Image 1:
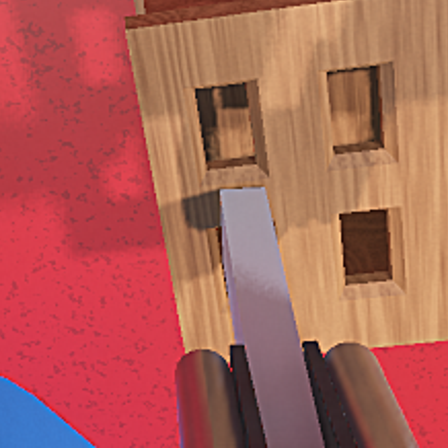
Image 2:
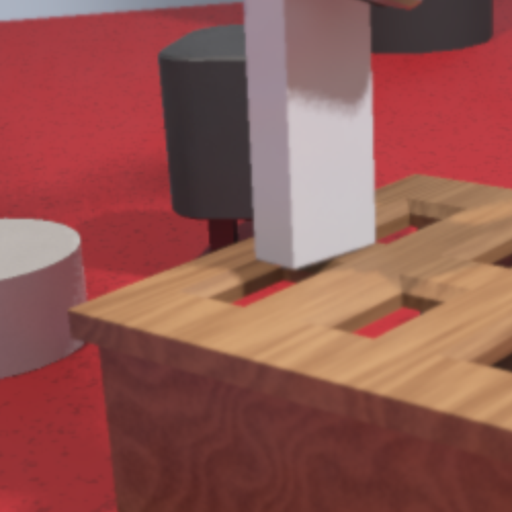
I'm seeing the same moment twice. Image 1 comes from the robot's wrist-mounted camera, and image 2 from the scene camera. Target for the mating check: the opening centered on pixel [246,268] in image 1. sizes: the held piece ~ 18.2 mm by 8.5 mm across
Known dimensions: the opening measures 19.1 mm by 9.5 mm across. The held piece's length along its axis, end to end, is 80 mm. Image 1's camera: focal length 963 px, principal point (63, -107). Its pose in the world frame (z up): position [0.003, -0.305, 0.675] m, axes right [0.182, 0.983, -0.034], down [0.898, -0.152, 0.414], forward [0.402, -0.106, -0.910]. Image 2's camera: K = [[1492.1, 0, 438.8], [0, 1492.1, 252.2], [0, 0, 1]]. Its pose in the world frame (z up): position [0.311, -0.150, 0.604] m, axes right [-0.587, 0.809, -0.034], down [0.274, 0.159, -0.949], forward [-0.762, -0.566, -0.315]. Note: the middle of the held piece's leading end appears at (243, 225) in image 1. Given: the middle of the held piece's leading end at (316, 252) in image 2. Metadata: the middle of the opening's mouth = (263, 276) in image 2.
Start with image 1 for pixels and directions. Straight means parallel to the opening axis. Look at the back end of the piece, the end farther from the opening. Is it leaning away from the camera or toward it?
Toward it
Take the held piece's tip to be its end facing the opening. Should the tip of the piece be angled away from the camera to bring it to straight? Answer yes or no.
no
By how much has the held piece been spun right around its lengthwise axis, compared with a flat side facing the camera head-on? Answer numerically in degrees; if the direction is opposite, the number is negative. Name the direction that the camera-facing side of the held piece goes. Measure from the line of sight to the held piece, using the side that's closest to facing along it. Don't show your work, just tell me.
7
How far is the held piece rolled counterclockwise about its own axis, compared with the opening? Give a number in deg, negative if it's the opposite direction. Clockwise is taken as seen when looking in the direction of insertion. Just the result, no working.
-5
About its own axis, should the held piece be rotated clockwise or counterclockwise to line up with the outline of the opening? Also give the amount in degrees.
counterclockwise, 5°
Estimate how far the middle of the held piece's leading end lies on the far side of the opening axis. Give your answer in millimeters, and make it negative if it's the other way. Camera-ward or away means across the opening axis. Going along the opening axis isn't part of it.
-11.9
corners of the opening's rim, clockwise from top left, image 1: (217, 235), (265, 229), (274, 300), (228, 305)
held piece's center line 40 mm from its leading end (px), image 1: (277, 404)
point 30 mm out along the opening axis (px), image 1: (270, 403)
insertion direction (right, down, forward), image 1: [0.03, -0.41, 0.91]
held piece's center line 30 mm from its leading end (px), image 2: (310, 64)
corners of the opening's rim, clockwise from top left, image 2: (196, 289), (281, 254), (327, 264), (243, 300)
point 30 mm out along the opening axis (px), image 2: (248, 83)
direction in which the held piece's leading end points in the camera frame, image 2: [0.01, 0.96, 0.28]
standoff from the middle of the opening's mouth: 0.5 mm
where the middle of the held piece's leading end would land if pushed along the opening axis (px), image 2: (316, 255)
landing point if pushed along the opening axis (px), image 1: (243, 223)
